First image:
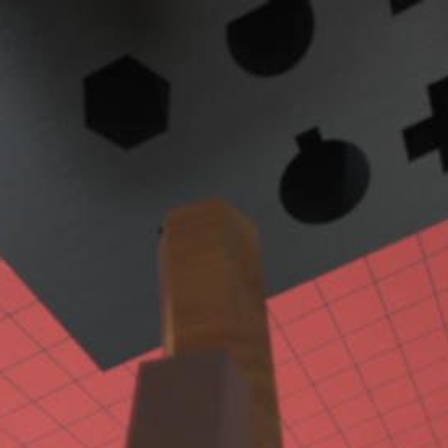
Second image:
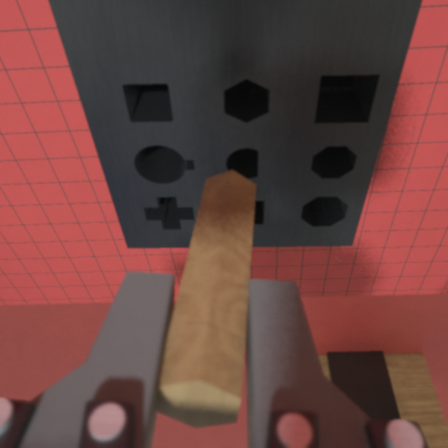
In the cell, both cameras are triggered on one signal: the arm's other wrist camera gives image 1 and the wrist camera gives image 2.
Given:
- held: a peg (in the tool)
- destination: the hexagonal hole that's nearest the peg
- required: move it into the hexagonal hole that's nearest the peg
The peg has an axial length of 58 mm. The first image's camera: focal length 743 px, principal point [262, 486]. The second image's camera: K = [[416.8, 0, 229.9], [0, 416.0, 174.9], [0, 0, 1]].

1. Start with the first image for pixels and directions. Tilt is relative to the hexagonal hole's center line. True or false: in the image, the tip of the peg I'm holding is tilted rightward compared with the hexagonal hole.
True
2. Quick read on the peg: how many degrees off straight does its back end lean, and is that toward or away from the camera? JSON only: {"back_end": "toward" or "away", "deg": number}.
{"back_end": "away", "deg": 7}
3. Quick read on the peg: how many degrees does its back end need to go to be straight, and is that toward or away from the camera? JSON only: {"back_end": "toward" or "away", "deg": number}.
{"back_end": "toward", "deg": 7}
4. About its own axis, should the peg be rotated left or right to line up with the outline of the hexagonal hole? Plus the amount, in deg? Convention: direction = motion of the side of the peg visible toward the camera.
Left, 6°
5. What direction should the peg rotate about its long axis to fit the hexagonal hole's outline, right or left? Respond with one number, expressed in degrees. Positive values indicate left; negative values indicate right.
6
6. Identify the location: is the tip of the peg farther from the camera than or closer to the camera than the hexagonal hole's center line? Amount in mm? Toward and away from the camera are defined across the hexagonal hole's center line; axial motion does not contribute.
Farther, 3.4 mm
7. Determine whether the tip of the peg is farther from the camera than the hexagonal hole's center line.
Yes
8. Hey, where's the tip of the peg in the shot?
[207, 237]
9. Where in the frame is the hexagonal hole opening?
[127, 105]
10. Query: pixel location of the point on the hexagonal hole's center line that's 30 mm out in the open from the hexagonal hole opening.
[147, 207]
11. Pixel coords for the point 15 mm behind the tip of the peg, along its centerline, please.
[213, 314]
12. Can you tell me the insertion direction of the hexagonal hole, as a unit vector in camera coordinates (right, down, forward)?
[-0.20, -0.81, 0.55]
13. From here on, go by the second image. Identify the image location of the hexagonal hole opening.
[246, 101]
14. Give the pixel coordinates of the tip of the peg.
[230, 193]
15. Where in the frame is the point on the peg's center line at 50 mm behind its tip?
[204, 360]
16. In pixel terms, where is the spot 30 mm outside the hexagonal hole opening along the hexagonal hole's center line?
[248, 162]
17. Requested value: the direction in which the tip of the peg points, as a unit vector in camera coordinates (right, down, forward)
[0.09, -0.57, 0.82]
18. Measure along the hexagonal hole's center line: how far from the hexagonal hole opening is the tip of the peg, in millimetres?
35.4 mm
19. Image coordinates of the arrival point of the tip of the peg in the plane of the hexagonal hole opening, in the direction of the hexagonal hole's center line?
[230, 118]
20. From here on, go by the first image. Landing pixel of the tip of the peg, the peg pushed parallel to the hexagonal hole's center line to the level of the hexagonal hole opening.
[175, 114]
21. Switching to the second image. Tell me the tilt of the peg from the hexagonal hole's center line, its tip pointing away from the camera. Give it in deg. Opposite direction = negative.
9
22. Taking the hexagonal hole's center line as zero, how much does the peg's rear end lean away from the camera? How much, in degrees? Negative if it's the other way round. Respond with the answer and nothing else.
-9
